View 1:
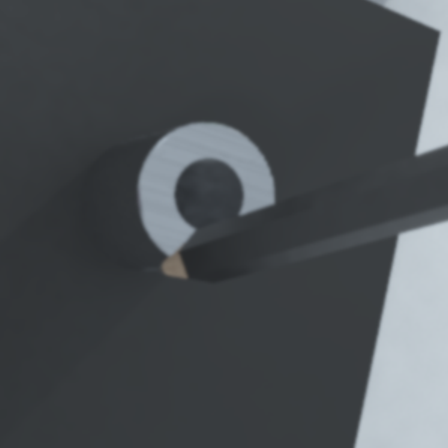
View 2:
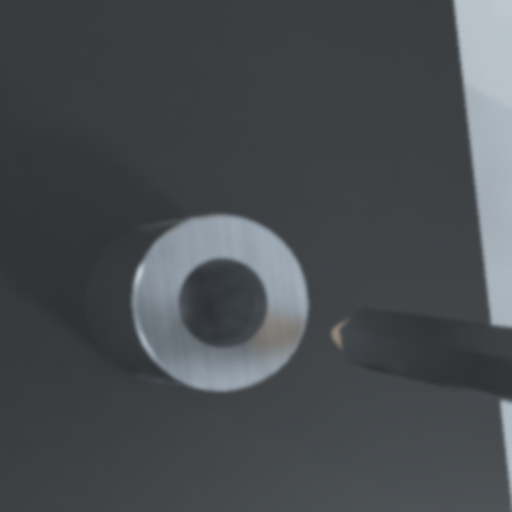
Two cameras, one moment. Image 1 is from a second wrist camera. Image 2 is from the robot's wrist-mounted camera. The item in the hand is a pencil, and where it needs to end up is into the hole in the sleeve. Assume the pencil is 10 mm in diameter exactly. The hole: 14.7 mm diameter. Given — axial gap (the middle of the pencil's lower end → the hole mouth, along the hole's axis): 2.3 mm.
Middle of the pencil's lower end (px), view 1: [159, 270]
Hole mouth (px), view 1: [209, 195]
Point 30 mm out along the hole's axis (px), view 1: [283, 184]
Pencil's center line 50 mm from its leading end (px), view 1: [289, 231]
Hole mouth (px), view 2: [223, 303]
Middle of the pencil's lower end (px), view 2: [332, 332]
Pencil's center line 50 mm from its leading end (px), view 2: [435, 351]
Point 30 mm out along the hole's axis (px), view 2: [290, 303]
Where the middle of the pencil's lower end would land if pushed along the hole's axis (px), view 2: [327, 332]
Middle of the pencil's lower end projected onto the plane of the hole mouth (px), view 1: [154, 270]
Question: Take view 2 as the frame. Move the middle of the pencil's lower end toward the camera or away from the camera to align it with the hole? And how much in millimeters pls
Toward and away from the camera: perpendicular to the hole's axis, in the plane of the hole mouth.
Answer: Toward, 17.7 mm
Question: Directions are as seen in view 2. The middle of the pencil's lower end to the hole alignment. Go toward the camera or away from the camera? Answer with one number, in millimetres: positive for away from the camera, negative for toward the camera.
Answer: -17.7
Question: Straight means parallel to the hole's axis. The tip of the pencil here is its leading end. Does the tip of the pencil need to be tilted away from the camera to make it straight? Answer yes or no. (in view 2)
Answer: no
